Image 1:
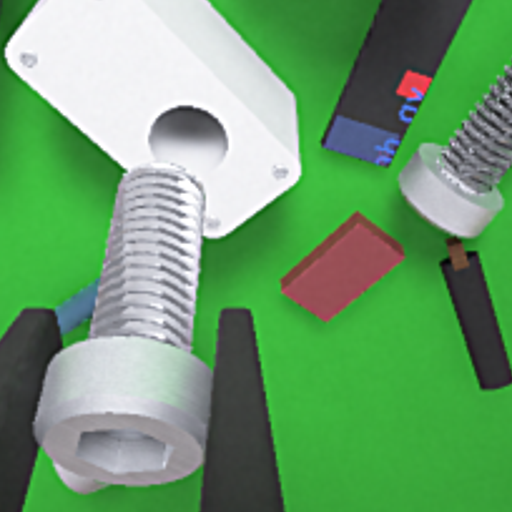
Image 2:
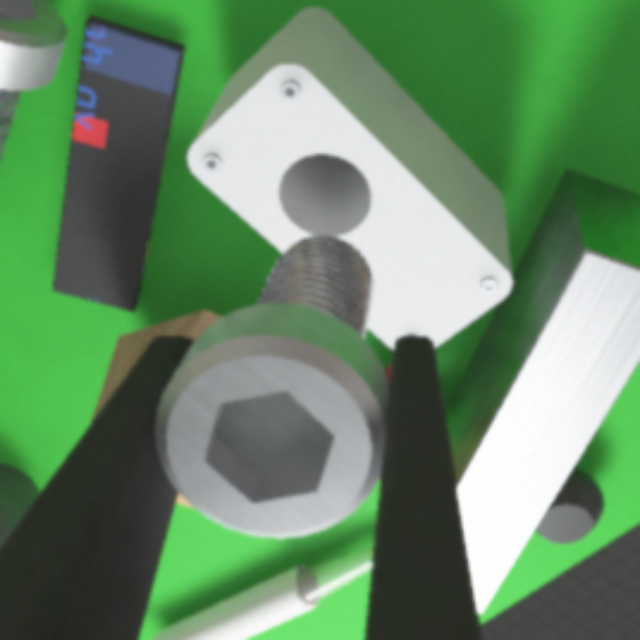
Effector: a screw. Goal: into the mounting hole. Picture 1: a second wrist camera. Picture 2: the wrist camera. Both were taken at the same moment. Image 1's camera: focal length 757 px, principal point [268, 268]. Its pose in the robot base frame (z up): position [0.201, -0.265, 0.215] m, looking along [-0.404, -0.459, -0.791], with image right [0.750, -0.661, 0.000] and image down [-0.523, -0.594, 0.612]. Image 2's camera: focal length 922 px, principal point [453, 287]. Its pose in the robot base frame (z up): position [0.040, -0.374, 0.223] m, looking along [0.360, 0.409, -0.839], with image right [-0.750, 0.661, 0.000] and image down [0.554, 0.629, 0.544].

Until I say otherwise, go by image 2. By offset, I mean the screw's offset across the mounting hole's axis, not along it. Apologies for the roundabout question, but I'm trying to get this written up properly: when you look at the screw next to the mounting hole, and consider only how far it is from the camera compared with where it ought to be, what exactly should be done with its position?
Move it closer to the camera

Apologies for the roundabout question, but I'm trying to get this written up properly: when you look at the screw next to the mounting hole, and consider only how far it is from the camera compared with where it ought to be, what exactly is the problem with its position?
It's too far from the camera

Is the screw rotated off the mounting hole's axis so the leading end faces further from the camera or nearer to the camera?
further

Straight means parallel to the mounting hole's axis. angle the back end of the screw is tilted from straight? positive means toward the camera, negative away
+12°

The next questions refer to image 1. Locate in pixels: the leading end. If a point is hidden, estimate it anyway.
[163, 192]

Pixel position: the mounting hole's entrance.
[188, 142]

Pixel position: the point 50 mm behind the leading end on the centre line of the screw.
[134, 383]

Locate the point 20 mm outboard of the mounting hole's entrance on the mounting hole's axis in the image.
[181, 182]

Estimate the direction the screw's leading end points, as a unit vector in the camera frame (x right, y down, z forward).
[0.02, -0.76, 0.65]

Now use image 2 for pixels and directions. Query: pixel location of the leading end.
[324, 280]

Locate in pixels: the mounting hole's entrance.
[325, 196]

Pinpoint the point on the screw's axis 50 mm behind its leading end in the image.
[285, 400]

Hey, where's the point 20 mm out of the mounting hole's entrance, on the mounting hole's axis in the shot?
[313, 242]

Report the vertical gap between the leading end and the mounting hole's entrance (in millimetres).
29 mm

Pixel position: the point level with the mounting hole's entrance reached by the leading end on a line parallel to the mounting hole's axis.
[339, 209]

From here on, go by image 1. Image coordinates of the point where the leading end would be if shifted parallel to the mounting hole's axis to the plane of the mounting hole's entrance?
[175, 130]

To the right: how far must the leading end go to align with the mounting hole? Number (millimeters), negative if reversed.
4

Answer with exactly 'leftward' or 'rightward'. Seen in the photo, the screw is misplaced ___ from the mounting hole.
leftward
